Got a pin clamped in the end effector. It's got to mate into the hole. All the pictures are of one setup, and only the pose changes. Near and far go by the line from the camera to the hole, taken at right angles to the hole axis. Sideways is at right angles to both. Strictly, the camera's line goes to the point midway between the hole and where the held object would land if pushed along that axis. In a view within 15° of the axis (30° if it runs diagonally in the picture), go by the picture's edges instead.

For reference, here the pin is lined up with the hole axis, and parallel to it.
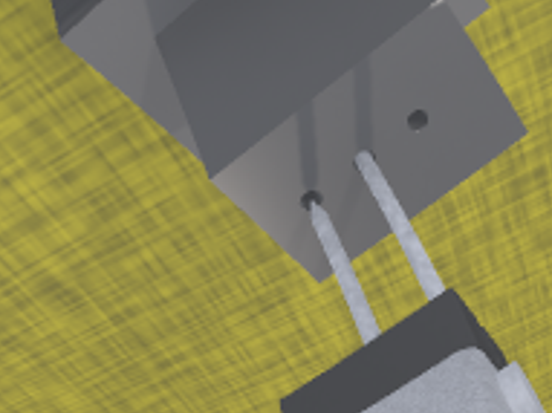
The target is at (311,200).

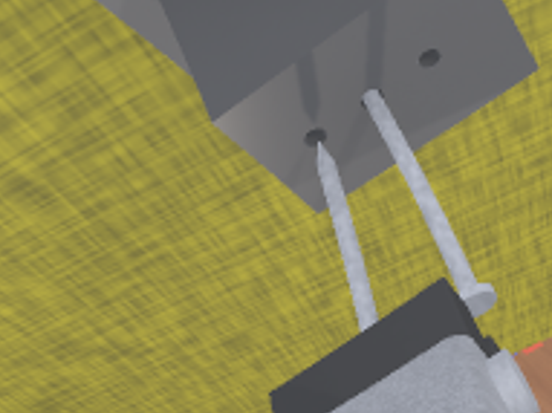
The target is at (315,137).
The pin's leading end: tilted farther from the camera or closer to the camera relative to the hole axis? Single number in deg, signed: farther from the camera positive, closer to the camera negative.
-2
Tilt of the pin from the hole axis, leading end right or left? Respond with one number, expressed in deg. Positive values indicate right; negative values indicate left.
7
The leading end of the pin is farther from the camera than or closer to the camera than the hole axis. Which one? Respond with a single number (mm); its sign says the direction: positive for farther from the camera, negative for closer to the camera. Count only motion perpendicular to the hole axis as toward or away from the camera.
-0.9

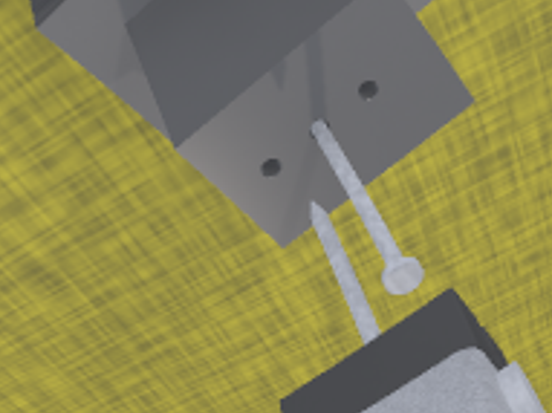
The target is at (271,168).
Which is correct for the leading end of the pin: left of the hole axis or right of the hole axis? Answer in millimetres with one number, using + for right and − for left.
2.7
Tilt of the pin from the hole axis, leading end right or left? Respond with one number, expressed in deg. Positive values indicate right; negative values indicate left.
1
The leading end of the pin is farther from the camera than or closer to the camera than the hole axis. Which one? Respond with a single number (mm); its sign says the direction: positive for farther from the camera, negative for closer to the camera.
-0.6

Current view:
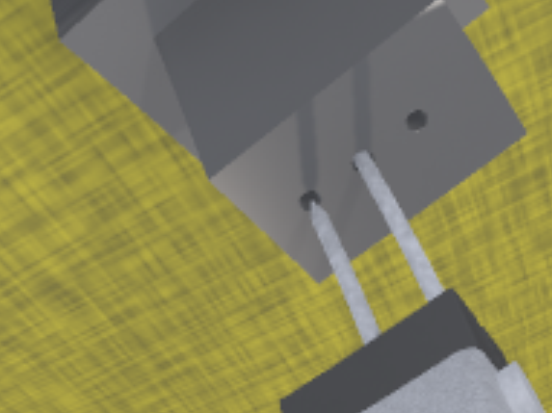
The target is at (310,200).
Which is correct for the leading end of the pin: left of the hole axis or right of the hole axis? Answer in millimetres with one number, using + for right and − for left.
0.1
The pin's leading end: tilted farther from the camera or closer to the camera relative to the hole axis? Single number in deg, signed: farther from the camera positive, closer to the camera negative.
0
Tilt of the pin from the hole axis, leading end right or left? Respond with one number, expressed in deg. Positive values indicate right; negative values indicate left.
0

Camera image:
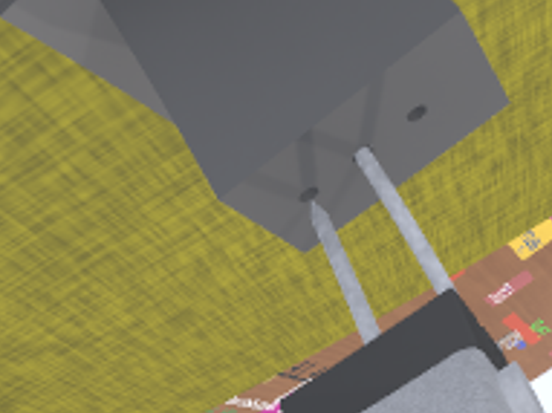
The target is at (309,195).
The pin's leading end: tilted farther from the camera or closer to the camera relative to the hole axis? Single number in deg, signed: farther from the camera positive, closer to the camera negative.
21
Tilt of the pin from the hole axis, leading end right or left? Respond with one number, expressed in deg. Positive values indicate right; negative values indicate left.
4
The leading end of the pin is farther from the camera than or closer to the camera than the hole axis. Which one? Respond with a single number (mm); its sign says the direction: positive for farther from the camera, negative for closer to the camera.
1.3

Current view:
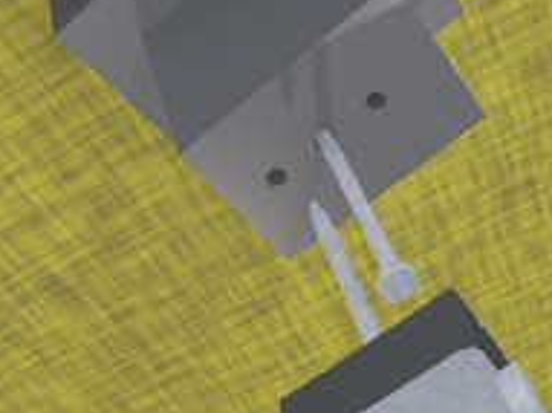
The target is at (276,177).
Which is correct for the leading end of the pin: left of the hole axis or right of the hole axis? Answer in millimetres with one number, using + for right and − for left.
3.0
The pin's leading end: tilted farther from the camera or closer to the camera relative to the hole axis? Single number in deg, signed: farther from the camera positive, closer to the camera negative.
-4
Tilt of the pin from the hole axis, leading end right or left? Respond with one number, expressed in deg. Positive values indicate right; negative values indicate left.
-1
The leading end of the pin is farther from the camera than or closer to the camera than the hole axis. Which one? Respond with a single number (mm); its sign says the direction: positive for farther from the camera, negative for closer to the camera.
-0.9

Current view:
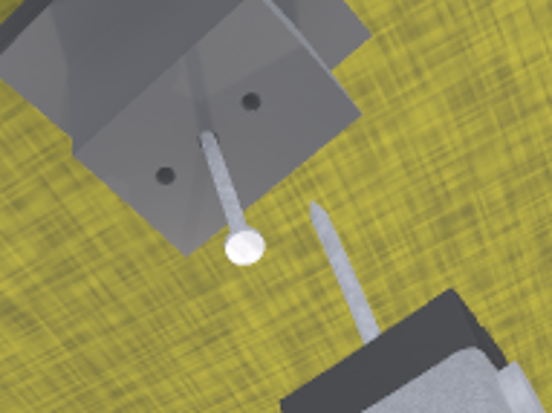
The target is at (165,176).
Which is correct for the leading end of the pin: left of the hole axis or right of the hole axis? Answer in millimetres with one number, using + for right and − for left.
17.4
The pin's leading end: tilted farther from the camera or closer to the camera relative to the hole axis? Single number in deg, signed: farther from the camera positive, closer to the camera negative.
-9
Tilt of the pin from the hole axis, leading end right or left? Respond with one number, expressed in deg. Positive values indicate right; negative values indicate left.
-1
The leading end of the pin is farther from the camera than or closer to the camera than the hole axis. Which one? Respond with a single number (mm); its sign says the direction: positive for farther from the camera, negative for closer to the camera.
-1.2
